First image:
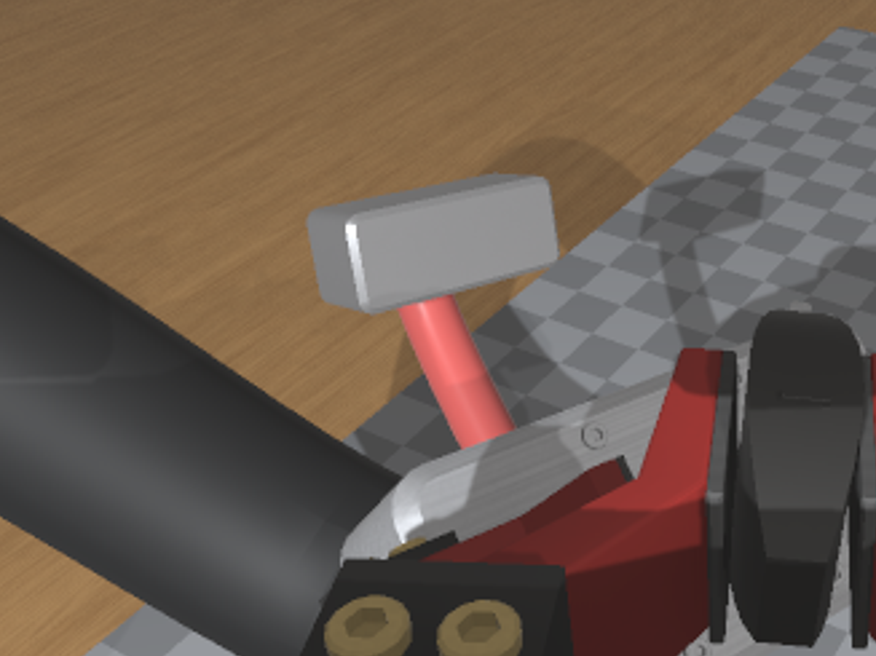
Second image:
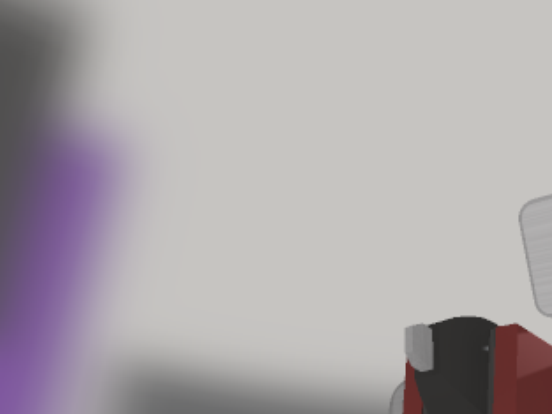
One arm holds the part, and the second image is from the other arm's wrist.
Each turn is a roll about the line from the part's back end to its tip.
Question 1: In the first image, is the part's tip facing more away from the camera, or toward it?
Away

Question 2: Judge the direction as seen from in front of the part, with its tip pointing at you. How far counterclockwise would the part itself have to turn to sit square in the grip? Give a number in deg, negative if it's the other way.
-5
